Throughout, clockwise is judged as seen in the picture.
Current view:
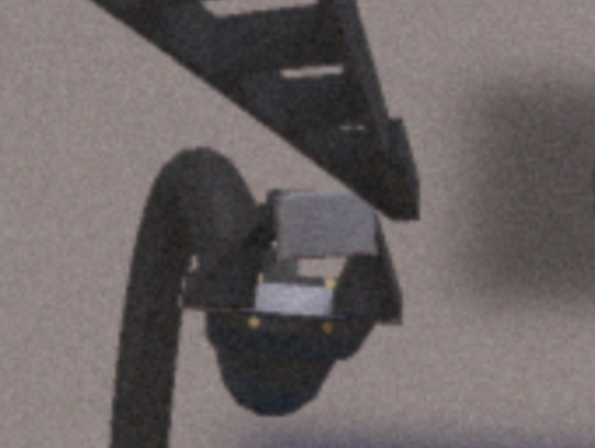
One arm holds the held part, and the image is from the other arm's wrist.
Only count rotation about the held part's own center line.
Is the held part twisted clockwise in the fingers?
No

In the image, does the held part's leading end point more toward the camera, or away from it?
Toward

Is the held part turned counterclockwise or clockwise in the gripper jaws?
Counterclockwise
